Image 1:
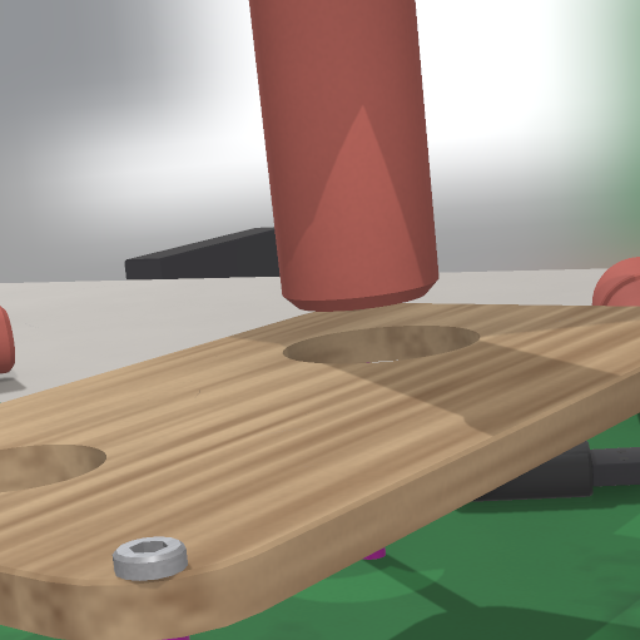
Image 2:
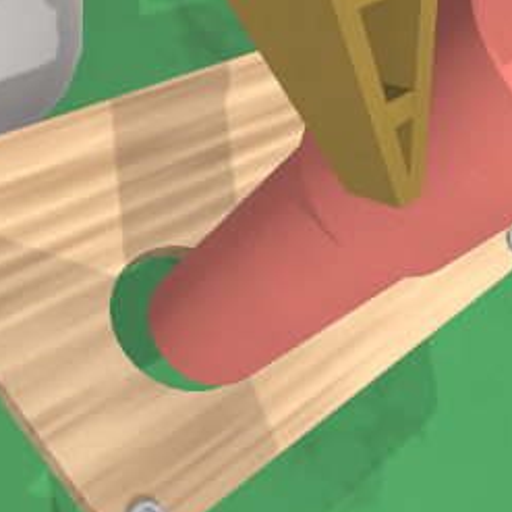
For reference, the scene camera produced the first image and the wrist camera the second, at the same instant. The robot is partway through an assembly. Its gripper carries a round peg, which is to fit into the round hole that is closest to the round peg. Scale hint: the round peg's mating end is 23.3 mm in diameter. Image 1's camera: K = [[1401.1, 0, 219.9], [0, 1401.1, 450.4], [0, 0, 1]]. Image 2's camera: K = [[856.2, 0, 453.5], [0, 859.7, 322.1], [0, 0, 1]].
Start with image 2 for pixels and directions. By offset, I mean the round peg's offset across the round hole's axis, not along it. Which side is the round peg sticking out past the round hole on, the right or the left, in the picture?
right

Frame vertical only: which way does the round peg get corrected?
Toward the top
